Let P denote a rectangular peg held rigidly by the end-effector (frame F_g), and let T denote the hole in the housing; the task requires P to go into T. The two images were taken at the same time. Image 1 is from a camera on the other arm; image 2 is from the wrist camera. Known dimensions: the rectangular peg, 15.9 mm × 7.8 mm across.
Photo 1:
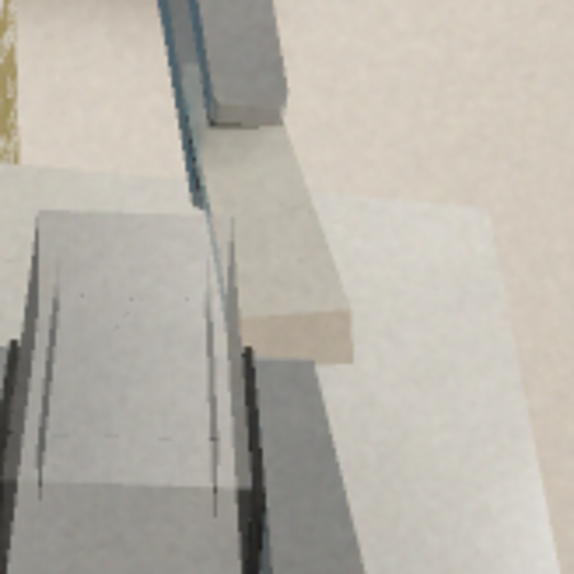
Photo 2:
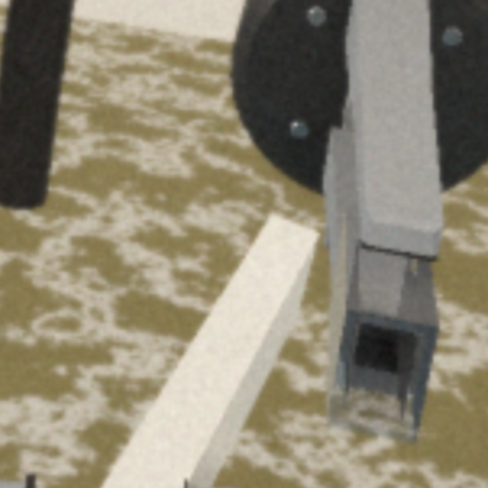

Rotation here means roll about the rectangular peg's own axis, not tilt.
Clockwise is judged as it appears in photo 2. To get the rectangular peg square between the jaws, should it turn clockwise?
no
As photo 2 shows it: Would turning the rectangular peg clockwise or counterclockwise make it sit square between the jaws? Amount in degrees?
counterclockwise, 9°
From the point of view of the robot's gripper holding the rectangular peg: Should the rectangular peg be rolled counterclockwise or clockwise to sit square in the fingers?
counterclockwise
